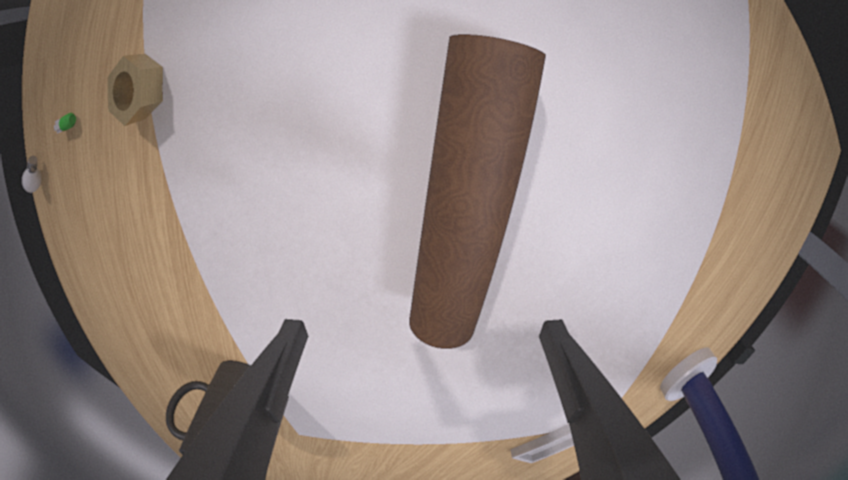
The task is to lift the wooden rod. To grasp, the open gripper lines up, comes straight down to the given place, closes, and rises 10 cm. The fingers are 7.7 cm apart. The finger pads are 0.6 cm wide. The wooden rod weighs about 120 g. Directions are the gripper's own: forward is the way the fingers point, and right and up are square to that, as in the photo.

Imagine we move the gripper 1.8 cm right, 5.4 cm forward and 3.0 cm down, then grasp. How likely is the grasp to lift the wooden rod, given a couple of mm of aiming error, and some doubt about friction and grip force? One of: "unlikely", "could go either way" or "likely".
unlikely

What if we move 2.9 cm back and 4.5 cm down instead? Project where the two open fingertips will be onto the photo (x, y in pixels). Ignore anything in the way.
(321, 458) and (525, 458)

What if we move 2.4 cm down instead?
(322, 371) and (524, 371)

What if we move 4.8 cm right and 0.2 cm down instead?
(453, 336) and (646, 319)

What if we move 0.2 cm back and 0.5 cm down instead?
(309, 341) and (538, 342)
